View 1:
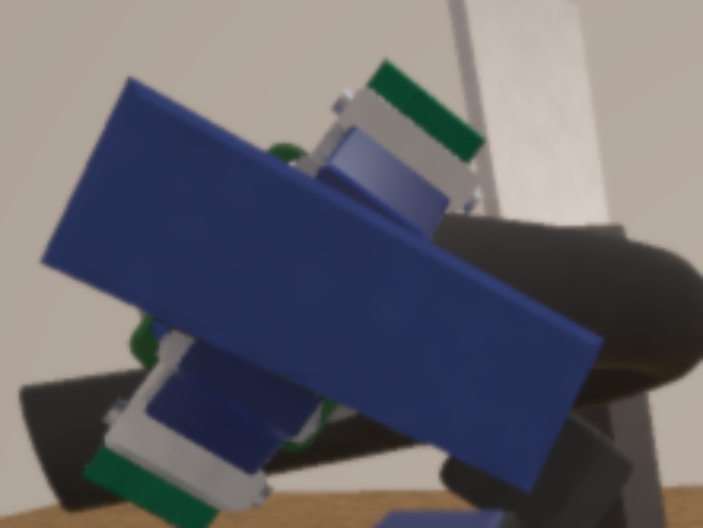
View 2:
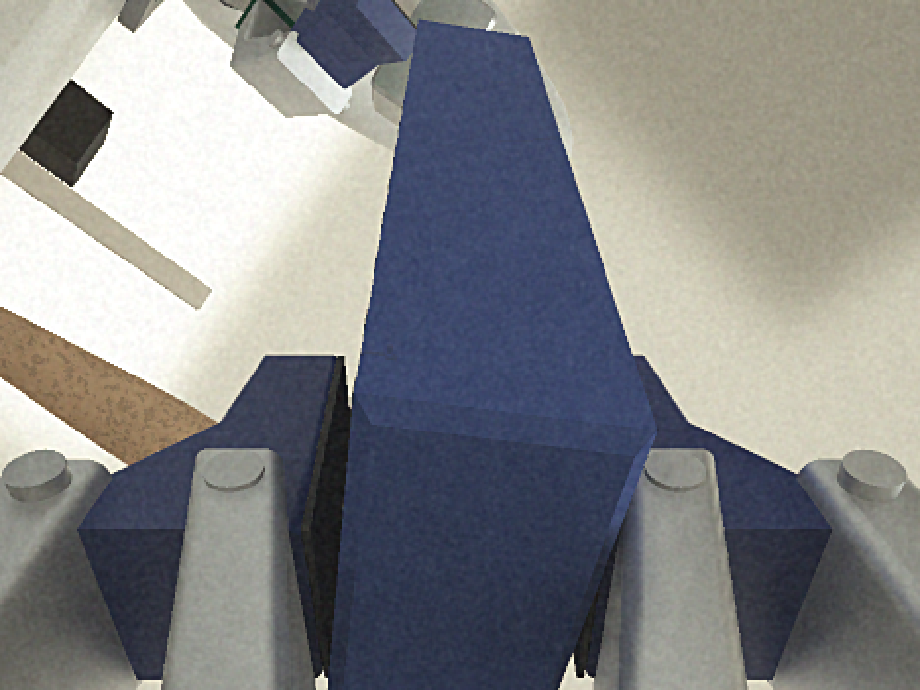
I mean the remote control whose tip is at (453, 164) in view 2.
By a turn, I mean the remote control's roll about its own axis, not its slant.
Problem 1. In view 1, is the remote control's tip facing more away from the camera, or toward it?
toward
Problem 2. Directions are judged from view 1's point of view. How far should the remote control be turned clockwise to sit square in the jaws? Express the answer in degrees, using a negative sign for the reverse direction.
9
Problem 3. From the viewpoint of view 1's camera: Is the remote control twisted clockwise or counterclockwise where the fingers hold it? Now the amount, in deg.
counterclockwise, 9 degrees
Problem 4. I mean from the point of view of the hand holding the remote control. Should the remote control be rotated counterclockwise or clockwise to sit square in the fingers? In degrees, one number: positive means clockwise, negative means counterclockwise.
-9
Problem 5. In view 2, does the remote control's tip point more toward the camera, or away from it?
away
